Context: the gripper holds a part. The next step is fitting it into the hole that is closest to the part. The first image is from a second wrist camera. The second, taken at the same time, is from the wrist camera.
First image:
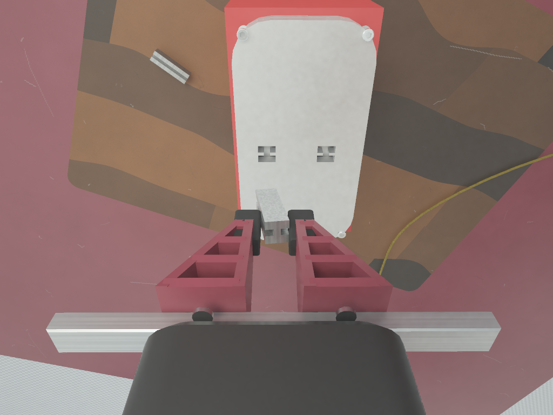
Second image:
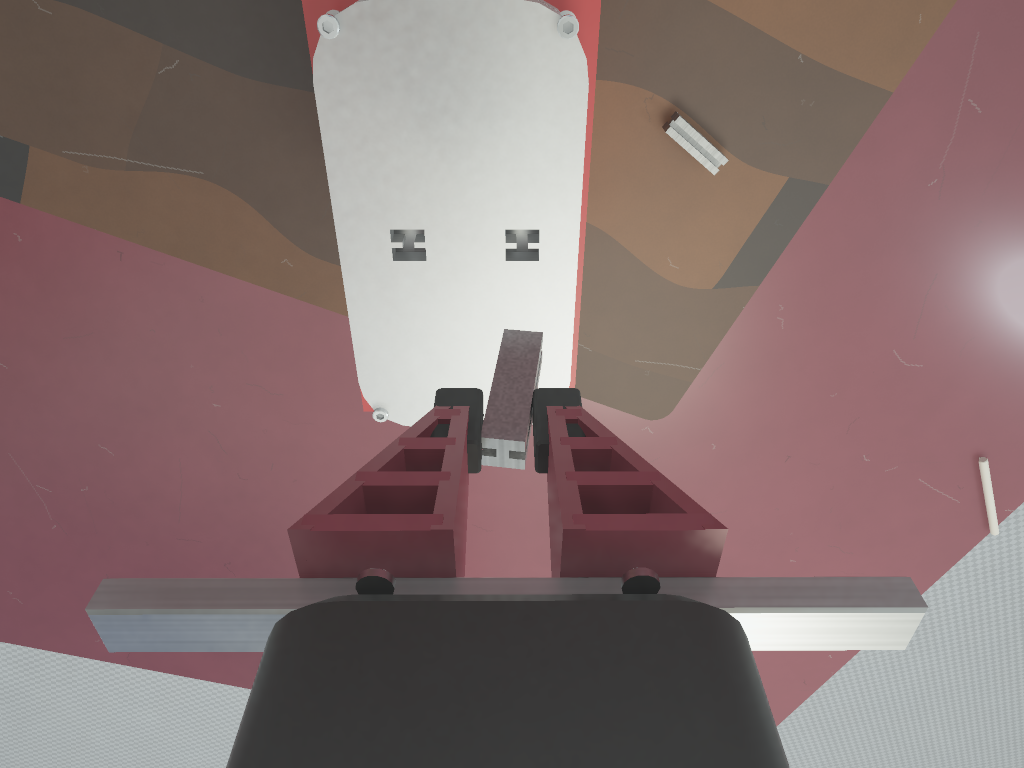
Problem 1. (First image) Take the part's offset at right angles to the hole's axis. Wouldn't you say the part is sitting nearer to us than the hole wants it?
Yes

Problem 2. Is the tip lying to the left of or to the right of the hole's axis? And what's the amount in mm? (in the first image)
0.4 mm right

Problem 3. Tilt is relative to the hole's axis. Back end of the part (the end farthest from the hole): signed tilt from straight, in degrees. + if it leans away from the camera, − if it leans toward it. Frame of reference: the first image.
-11°

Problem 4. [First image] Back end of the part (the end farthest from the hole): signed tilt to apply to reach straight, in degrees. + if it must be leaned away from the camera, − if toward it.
11°

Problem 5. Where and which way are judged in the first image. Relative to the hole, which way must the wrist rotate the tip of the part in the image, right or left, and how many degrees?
Right, 8 degrees

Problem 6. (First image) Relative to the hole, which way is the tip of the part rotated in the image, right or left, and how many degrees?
Left, 8 degrees
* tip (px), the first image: (266, 198)
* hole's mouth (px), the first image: (266, 154)
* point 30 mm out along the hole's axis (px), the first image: (265, 184)
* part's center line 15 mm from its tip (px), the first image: (271, 213)
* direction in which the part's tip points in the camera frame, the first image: [-0.15, -0.40, 0.90]
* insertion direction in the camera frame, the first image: [-0.01, -0.57, 0.82]
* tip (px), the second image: (523, 345)
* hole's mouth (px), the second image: (522, 245)
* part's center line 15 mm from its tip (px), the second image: (513, 395)
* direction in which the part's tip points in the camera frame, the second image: [0.14, -0.71, 0.69]
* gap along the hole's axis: 45.4 mm
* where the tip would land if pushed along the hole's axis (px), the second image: (520, 256)
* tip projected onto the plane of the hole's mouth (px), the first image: (267, 148)

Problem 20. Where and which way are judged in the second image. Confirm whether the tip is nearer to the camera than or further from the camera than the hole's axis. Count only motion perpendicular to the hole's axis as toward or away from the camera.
further

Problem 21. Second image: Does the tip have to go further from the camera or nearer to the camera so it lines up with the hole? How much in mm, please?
3.0 mm nearer
